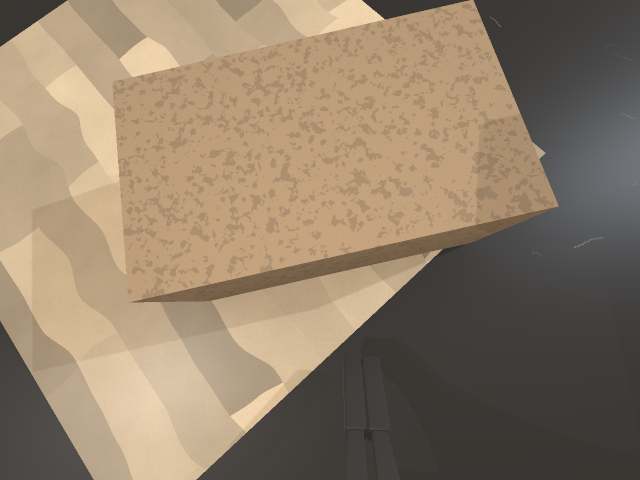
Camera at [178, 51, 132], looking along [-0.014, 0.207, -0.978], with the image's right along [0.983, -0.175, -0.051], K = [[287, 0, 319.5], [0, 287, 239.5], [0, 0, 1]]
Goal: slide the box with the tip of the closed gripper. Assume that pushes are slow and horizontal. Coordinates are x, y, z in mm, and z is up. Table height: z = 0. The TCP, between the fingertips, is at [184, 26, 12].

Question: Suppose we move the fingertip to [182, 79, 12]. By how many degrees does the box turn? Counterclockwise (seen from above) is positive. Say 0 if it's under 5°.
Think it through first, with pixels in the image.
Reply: The push goes from [360, 361] to [332, 232].
In the image, it goes mostly up.
The center of mass is at [319, 174]. Projected to the push's height, it's at [321, 188].
The push's line passes through the center of mass.
Pushing up, through the center of mass, slides it with almost no turn.
Answer: 0

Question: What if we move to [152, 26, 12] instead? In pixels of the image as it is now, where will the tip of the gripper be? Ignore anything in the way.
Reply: [279, 376]
